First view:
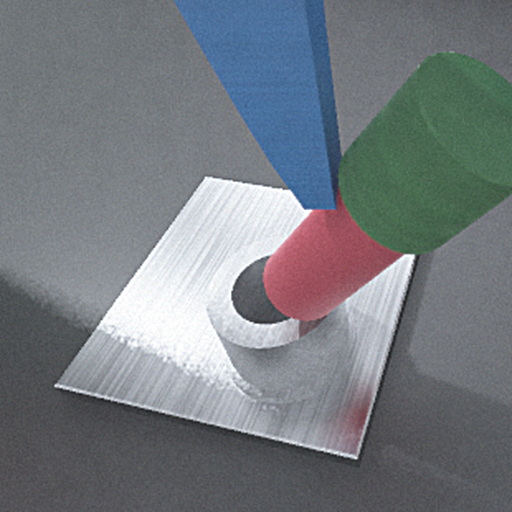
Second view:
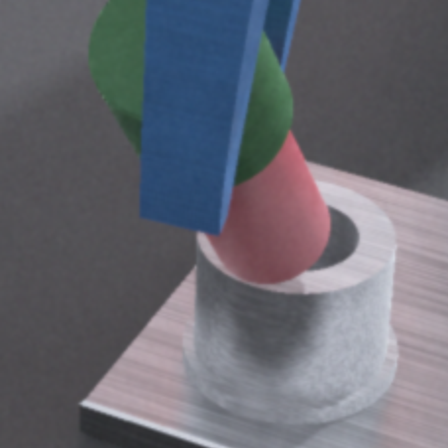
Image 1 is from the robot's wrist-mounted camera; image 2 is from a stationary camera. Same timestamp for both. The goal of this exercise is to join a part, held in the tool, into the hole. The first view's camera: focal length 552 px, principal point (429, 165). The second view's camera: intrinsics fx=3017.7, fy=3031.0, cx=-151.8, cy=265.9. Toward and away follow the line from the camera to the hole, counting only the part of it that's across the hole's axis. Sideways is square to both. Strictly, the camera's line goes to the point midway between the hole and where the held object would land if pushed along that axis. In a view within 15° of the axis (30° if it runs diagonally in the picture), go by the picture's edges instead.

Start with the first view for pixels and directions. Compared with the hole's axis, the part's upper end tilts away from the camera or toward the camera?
Toward
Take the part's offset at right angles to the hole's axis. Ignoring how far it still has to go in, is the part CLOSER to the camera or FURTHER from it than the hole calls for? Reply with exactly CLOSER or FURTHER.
CLOSER
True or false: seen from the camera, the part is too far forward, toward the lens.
True
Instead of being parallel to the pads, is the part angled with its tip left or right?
Left
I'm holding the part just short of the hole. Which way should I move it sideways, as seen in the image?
Left.
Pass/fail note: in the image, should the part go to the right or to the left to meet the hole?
To the left
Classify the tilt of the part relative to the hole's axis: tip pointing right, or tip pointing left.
Left
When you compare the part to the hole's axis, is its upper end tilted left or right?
Right
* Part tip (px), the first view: (303, 280)
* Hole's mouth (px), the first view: (274, 287)
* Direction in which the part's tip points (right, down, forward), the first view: [-0.55, 0.51, 0.66]
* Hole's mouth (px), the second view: (296, 234)
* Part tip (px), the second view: (271, 229)
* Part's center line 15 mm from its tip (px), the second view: (253, 196)
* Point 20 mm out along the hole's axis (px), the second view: (301, 143)
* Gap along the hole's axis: 7 mm
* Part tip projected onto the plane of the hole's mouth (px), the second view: (269, 262)
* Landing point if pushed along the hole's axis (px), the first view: (307, 296)
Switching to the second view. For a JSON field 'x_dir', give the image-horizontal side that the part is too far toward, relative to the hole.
left
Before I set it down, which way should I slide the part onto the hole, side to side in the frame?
Right
